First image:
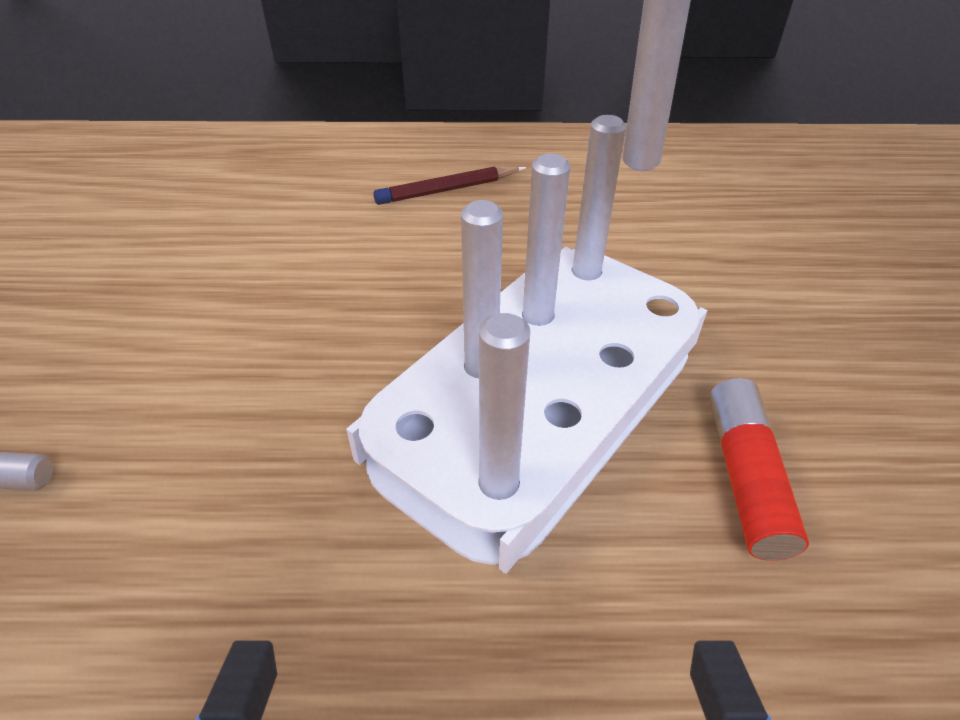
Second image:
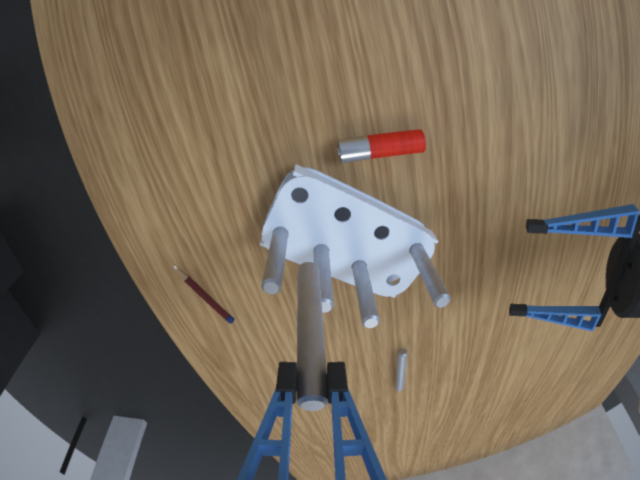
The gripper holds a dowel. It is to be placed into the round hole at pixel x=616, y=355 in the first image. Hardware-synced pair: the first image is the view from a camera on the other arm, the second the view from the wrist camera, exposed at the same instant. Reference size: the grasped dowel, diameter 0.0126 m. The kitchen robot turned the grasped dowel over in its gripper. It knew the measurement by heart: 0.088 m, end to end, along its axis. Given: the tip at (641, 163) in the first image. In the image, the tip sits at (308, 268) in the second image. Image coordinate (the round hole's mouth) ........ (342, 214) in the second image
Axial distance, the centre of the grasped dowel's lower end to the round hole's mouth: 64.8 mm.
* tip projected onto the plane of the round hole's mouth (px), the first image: (612, 309)
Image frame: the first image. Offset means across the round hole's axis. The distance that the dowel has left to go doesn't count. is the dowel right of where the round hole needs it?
no
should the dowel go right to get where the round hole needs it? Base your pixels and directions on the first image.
yes
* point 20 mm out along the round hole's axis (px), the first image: (625, 315)
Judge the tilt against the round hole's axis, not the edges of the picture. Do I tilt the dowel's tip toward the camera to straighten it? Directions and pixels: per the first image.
Yes.
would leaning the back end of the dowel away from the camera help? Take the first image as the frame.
yes
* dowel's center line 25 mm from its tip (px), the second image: (309, 297)
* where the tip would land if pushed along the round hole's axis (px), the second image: (309, 219)
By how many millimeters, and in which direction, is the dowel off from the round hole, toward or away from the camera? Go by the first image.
25.5 mm away from the camera
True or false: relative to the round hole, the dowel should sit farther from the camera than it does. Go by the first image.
False
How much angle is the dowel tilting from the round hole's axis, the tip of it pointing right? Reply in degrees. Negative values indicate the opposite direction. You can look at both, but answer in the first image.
2
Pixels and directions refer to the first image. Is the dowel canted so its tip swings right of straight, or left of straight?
Right
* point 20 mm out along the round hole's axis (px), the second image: (345, 227)
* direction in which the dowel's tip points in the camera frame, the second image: [-0.03, -0.53, 0.84]
